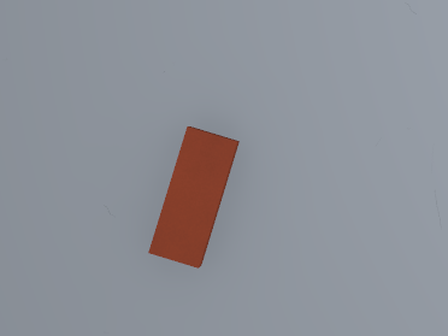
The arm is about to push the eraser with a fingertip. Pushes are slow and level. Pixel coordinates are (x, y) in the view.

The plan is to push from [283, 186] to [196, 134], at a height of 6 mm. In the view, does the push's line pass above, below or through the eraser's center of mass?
Above it

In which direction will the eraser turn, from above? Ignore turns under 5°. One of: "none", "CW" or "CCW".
CCW
